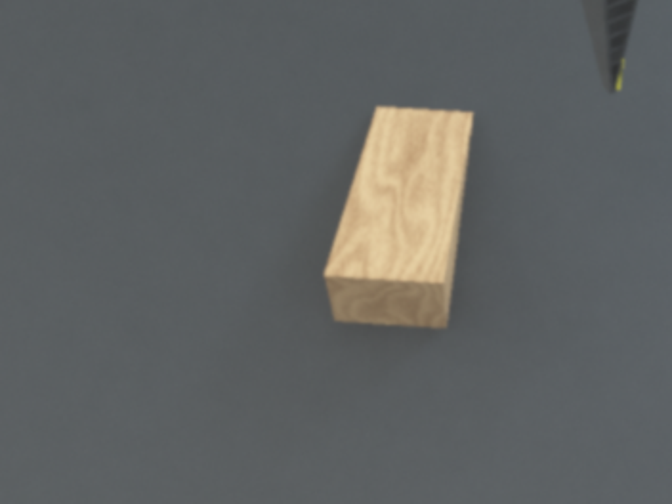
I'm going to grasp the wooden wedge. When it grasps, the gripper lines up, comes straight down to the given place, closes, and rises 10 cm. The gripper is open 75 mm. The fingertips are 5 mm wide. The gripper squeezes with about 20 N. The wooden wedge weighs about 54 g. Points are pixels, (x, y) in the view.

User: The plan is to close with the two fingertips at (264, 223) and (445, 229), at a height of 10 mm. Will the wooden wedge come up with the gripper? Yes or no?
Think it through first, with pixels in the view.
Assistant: Way in: a finger hits the wooden wedge at (449, 215).
Answer: No
